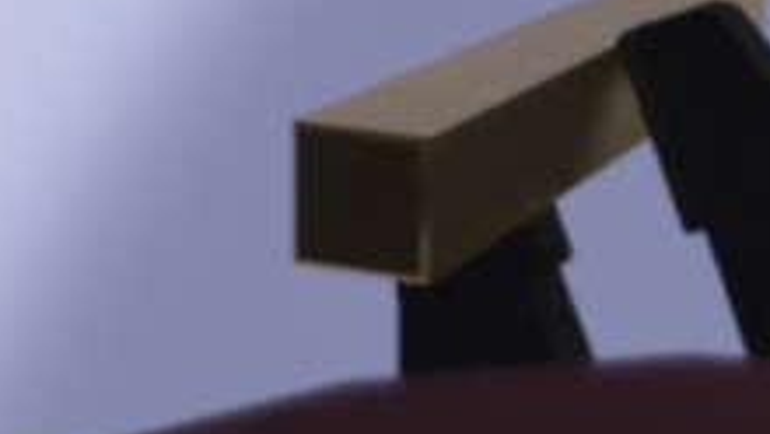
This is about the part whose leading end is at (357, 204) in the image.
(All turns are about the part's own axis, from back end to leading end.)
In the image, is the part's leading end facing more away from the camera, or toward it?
Toward
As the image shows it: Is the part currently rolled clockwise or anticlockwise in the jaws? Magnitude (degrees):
23° clockwise
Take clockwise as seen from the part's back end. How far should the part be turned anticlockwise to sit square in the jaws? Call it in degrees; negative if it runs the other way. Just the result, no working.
-23
